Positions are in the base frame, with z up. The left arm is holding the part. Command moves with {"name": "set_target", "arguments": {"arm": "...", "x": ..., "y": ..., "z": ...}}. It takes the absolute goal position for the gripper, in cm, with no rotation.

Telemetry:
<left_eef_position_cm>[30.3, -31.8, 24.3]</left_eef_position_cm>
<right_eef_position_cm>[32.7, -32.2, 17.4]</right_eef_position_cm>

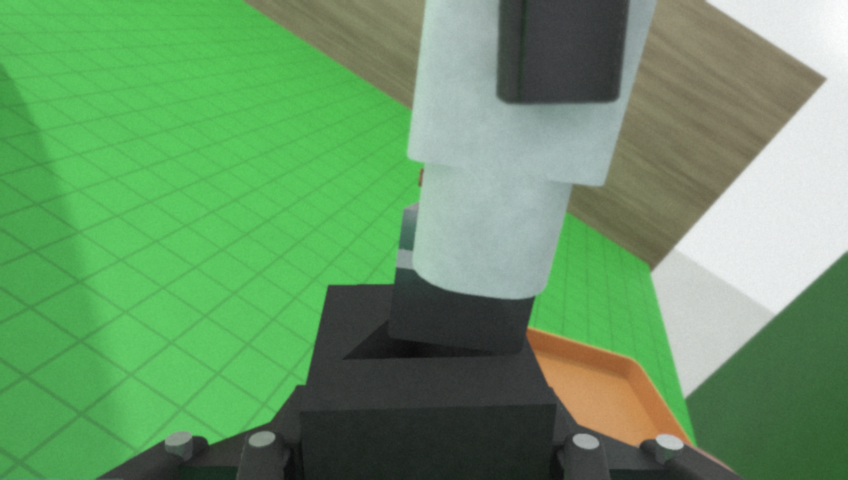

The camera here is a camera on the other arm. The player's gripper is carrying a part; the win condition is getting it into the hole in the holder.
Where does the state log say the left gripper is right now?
[30.3, -31.8, 24.3]
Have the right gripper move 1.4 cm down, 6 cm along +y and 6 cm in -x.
{"name": "set_target", "arguments": {"arm": "right", "x": 26.7, "y": -26.2, "z": 16.0}}
